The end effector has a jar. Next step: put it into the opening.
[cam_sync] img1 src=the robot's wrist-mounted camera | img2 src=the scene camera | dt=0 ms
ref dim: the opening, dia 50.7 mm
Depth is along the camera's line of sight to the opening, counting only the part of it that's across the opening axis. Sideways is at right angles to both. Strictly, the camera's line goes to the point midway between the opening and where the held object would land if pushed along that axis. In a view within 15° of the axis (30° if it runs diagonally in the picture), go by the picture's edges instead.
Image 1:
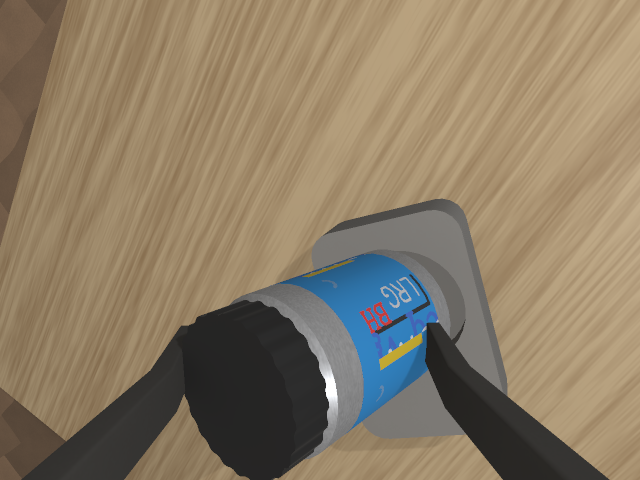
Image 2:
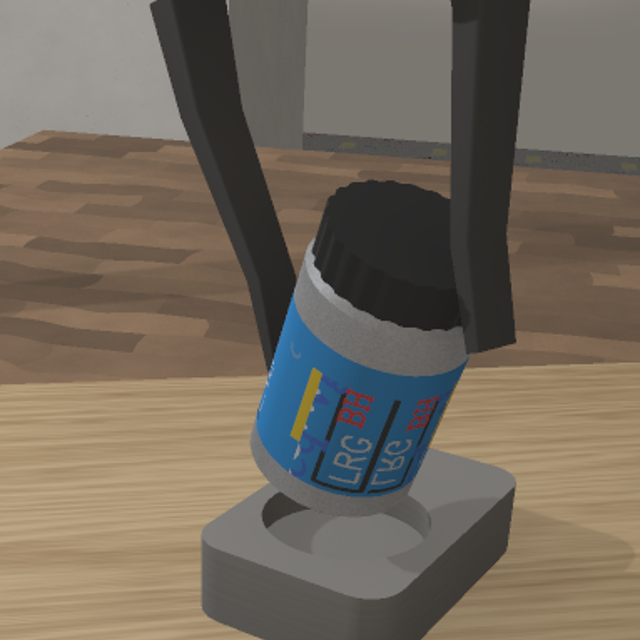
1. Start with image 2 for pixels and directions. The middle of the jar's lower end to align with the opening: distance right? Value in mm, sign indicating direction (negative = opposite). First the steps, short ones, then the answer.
Leading end at (330, 460), opening at (346, 517)
Gap along the axis ≈ 20.9 mm
Pushed straight in, it lands at (327, 524)
Its miss has a component of 19.0 px left
Scale that way ≈ 3.38 px/mm
Offset = 19.0 / 3.38 = 5.6 mm
Answer: 5.6

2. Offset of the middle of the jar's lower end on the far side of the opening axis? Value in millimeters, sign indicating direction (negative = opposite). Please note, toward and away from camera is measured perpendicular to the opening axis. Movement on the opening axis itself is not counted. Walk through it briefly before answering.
Image 2: leading end at (330, 460), opening at (346, 517)
Image 1: leading end at (393, 311), opening at (402, 309)
Let g be the gap along the axis, d the offset away from image 2's camera, and s the offset to the right in image 2
s ≈ -5.6 mm
In image 2 it looks 16.0 mm out along the axis: 0.88 g + 0.47 d = 16.0
In image 1 it looks -2.7 mm across the axis (right is positive): 0.92 d - 0.38 s = -2.7
Solving: g = 21.0 mm, d = -5.2 mm
Answer: -5.2

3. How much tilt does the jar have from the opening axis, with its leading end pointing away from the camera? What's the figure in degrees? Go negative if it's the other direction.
16
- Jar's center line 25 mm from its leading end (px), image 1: (352, 333)
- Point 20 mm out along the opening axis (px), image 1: (392, 329)
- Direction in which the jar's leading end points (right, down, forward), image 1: [0.65, -0.18, 0.74]
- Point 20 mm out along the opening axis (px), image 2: (350, 456)
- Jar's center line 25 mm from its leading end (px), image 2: (355, 394)
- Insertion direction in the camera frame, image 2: [-0.03, 0.89, 0.46]
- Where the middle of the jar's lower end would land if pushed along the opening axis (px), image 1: (403, 292)
